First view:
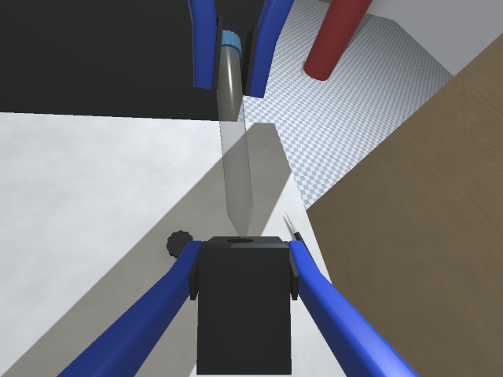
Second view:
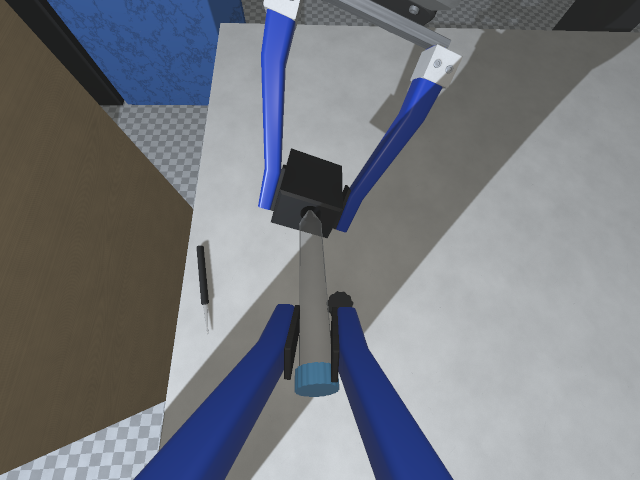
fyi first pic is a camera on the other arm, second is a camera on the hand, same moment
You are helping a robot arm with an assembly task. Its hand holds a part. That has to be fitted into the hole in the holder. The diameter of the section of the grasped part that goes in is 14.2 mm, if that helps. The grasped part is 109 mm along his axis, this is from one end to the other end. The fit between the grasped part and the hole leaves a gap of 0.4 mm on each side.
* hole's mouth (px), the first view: (240, 240)
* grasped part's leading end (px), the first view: (242, 236)
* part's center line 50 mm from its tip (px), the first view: (234, 144)
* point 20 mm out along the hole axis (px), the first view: (240, 204)
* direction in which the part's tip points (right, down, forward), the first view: [0.10, 0.99, -0.07]
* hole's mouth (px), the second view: (310, 214)
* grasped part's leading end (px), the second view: (309, 212)
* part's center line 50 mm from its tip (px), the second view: (312, 270)
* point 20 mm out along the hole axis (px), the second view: (308, 234)
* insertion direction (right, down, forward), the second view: [0.05, -0.71, 0.70]
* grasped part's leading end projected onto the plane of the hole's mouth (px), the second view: (310, 209)
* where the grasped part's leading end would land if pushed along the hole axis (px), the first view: (242, 241)

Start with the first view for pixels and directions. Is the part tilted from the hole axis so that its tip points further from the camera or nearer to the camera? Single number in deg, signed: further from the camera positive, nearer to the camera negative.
1

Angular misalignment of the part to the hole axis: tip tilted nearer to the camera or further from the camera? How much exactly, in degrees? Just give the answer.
further, 1°

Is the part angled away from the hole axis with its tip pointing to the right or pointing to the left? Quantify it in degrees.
right, 6°

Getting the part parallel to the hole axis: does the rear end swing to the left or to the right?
right

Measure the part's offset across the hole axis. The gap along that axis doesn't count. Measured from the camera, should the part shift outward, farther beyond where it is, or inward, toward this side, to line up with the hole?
Outward

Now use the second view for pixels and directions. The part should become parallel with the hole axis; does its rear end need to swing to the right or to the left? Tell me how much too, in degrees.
left, 6°

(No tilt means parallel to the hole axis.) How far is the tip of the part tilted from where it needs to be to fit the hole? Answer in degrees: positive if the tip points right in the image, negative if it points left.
-6°
